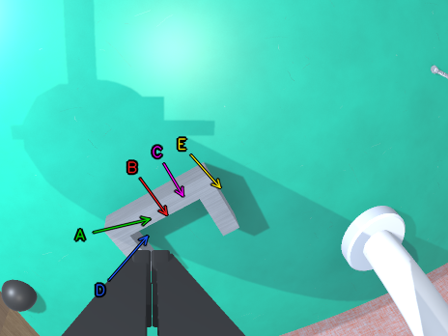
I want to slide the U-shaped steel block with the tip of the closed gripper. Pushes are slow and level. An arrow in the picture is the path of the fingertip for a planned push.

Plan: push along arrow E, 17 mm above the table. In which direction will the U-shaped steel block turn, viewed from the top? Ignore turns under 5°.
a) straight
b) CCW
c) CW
c
